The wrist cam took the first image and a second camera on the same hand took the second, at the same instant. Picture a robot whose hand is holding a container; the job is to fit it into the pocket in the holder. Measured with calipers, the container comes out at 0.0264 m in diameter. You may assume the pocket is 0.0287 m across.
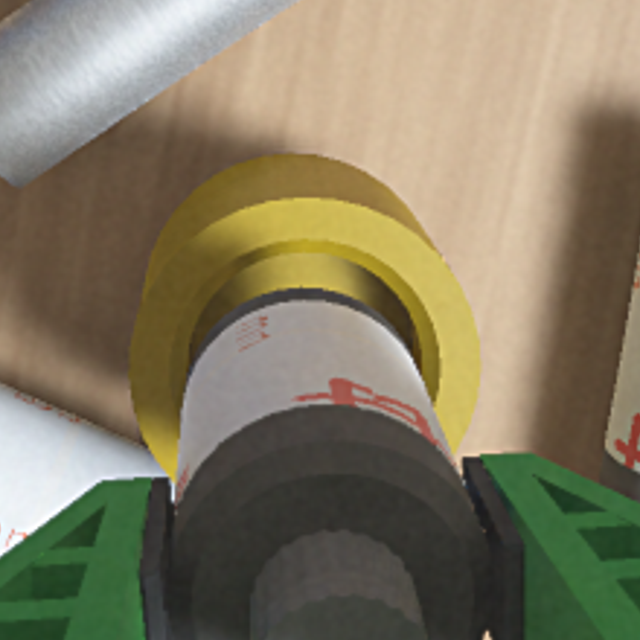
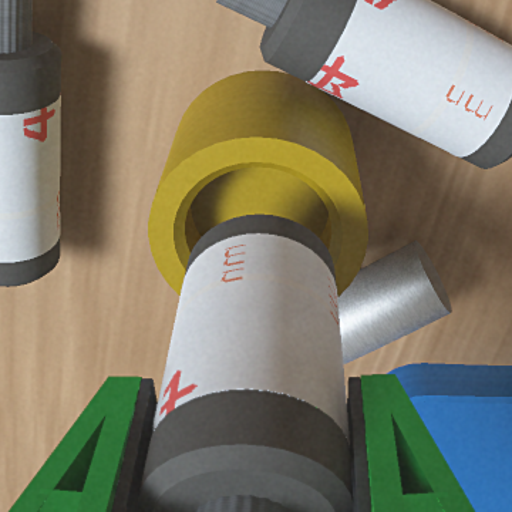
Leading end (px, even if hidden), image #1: (301, 397)
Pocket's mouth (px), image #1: (305, 372)
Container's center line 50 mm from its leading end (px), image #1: (328, 575)
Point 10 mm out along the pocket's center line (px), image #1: (310, 397)
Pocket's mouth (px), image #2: (257, 238)
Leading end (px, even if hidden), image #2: (260, 272)
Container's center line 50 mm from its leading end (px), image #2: (247, 490)
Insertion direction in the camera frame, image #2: [0.08, -0.40, 0.91]
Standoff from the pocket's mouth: 11 mm
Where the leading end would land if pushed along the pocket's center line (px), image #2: (262, 240)
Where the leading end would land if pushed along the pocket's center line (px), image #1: (297, 370)

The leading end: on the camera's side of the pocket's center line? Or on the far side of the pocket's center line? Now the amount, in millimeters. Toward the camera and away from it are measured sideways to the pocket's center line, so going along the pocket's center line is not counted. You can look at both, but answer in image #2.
0 mm
